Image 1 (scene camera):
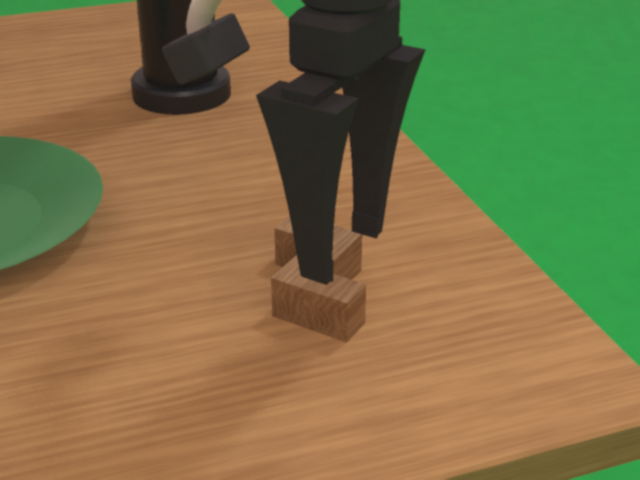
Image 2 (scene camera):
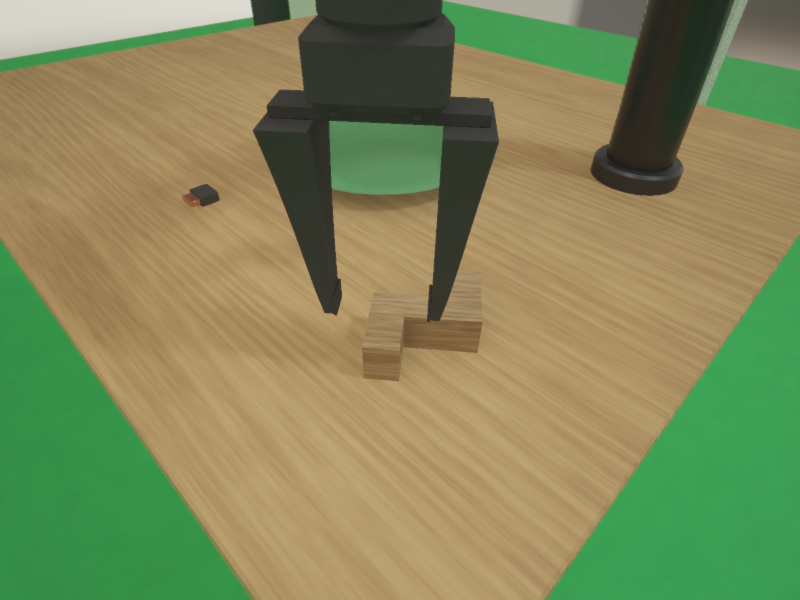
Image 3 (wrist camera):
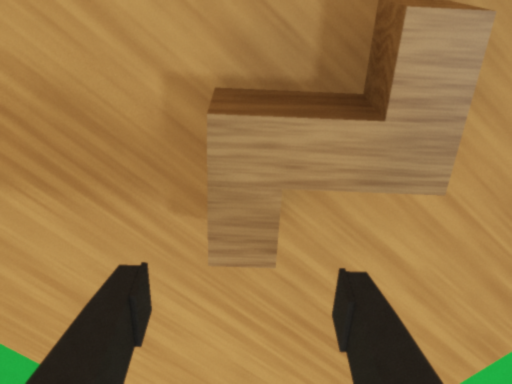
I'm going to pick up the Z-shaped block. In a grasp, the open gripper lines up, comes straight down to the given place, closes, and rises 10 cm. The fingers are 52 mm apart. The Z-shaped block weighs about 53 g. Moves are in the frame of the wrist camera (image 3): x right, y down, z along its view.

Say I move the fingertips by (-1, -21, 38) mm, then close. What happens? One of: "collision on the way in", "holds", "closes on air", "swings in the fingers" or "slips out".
holds

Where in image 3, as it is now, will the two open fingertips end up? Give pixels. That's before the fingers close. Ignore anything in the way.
(172, 208) and (313, 212)

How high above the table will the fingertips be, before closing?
9 mm

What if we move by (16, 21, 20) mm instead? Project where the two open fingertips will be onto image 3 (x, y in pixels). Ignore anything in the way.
(215, 338) and (373, 342)

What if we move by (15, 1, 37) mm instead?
(214, 268) and (356, 272)

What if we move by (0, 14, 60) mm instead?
(184, 290) and (309, 293)

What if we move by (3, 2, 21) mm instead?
(175, 278) and (333, 283)

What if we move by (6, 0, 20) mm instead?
(183, 273) and (342, 277)

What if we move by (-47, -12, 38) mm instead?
(48, 231) and (190, 235)

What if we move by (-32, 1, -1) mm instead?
(33, 288) and (220, 294)
